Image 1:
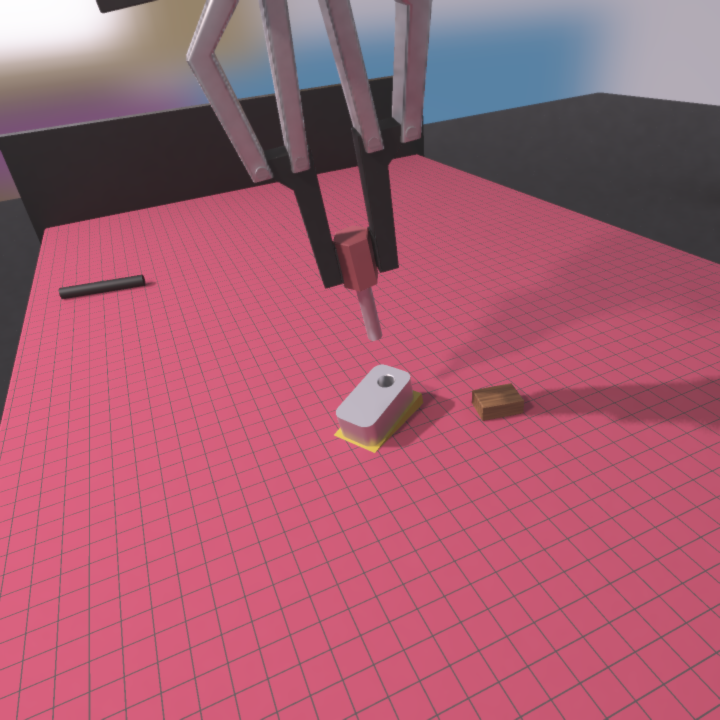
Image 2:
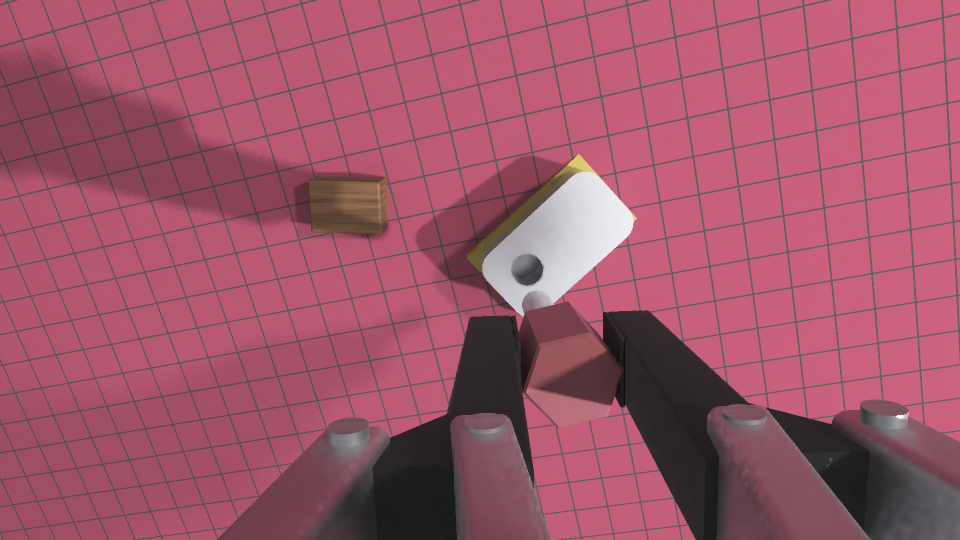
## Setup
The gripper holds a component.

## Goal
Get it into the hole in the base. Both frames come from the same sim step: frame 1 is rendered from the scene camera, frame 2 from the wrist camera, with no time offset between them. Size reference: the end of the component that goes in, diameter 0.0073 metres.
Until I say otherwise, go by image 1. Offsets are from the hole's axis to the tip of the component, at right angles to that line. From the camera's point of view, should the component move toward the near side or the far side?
Toward the near side.

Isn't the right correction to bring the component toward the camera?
Yes

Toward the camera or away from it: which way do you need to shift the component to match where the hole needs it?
Toward
